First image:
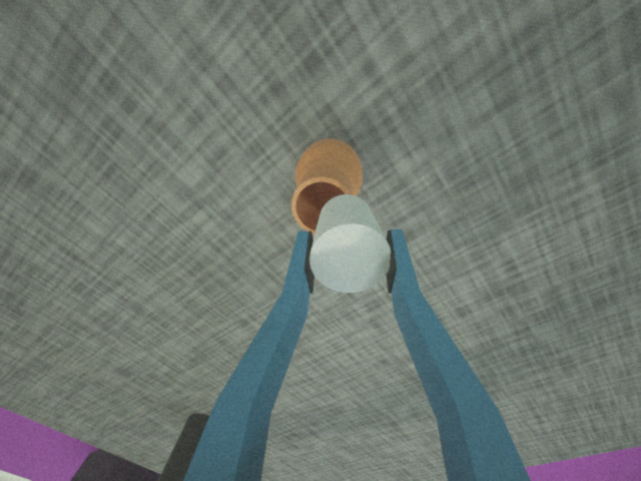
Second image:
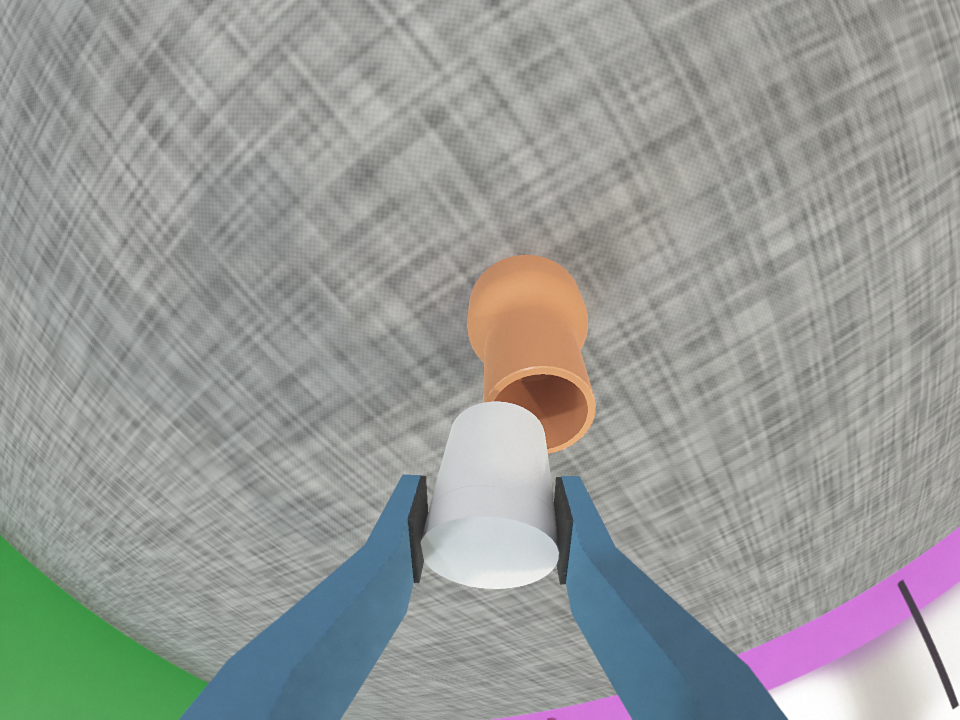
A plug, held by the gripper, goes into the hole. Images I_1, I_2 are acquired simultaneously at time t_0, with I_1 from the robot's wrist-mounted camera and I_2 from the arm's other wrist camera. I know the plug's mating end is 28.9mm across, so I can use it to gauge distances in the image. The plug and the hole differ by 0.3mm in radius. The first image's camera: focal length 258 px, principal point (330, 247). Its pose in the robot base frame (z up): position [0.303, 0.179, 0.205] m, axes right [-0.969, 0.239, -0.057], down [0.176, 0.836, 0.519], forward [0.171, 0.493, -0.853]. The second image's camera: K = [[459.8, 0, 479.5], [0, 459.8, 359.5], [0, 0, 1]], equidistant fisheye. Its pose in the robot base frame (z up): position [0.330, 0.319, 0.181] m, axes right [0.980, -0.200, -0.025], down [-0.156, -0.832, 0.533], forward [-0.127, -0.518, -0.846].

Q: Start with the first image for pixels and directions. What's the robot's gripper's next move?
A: Swing the plug's back end 3° left, pivoting on its leading end. Move the plug 12.9 mm left. Then push it straight in.
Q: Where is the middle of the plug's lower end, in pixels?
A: (345, 219)
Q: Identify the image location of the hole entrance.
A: (322, 208)
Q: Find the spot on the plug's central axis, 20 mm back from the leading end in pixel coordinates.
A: (347, 238)
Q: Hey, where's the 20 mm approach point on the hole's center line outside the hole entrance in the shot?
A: (318, 224)
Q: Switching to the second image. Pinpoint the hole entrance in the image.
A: (539, 414)
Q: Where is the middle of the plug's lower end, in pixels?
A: (497, 438)
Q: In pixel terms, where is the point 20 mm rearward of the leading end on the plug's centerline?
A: (493, 493)
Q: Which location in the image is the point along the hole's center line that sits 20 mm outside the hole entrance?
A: (545, 461)
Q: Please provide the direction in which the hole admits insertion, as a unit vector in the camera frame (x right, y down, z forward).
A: [0.03, -0.53, 0.85]
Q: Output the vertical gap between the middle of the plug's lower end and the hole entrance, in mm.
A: 12.2
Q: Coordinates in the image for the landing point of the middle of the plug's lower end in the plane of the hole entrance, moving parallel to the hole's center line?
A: (497, 410)
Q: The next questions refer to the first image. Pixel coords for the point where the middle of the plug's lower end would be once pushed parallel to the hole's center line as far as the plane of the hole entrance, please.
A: (345, 210)
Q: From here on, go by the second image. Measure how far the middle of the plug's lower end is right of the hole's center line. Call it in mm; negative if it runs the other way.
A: -12.6
